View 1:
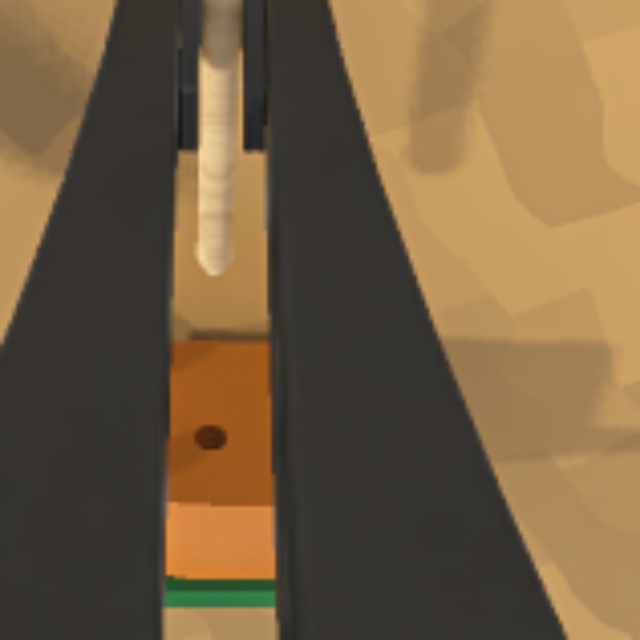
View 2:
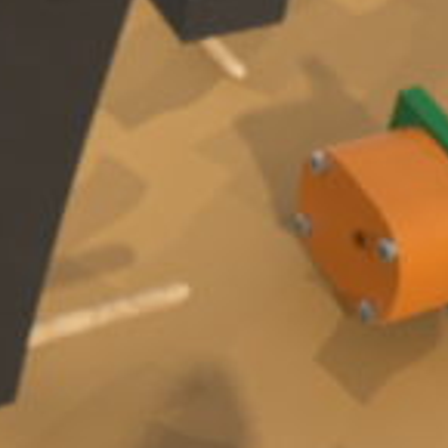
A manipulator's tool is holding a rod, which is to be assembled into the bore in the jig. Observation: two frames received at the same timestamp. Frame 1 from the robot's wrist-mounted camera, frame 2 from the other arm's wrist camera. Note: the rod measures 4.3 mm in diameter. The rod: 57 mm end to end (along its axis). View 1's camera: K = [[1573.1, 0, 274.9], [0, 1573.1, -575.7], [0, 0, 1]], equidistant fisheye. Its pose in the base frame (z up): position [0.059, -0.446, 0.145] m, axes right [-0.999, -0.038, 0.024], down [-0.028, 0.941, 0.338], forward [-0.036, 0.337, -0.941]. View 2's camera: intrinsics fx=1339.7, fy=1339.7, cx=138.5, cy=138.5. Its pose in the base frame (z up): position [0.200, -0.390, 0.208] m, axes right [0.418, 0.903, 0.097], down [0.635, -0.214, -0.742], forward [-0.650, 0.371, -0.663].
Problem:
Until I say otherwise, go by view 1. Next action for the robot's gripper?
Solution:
It's lined up and straight, so push it straight in.
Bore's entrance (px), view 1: [210, 437]
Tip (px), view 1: [214, 268]
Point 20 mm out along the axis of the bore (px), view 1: [212, 355]
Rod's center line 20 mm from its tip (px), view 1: [218, 158]
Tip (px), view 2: [187, 289]
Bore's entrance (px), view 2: [358, 240]
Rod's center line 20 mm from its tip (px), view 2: [89, 317]
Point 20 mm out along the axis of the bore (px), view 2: [272, 265]
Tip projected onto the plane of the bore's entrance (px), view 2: [358, 240]
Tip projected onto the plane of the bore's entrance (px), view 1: [211, 437]
